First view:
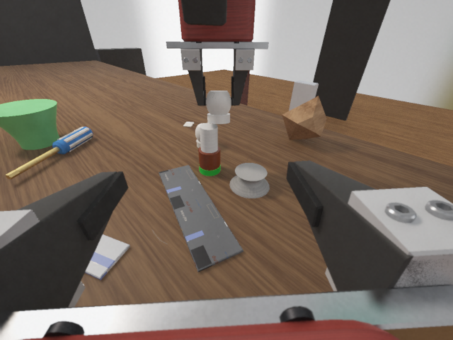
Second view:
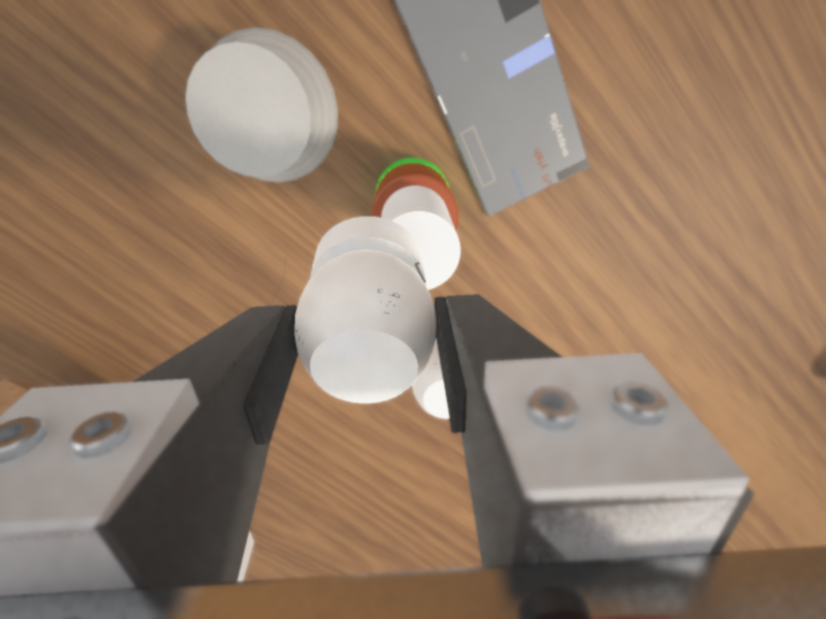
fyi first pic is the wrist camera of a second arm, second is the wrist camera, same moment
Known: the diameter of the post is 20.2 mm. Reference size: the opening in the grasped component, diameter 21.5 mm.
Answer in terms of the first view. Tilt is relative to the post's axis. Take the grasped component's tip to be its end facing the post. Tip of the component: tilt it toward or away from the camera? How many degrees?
Away, 11.9°
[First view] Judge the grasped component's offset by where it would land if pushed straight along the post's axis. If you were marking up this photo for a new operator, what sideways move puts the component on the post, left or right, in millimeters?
Left, 11.5 mm
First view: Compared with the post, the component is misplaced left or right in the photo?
Right
